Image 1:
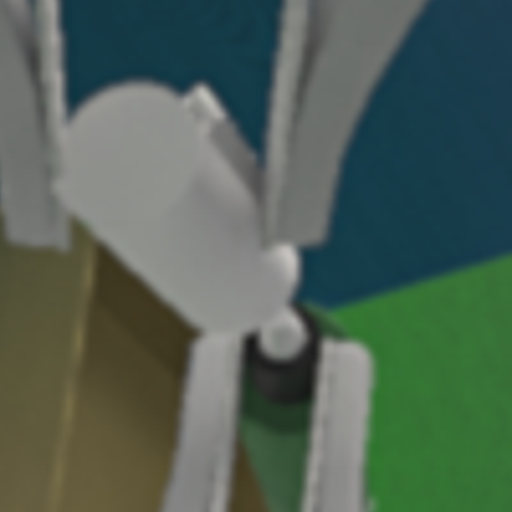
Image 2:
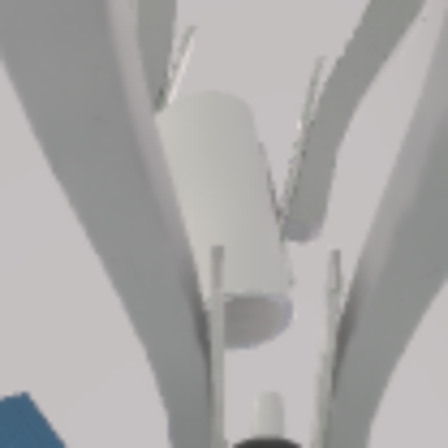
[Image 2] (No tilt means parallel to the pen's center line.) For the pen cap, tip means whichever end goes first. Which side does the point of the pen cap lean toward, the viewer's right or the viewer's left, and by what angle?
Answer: The viewer's right, 11°
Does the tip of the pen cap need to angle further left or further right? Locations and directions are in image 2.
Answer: Further left
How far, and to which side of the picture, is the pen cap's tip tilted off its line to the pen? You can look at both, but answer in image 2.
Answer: 11° to the right
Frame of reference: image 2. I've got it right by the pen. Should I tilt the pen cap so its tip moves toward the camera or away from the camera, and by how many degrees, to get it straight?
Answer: Tip toward the camera, 2°
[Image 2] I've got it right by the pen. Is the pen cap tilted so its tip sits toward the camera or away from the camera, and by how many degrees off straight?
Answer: Tip away from the camera, 2°
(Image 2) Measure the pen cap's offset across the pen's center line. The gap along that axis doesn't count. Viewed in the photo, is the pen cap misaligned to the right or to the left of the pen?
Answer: Left
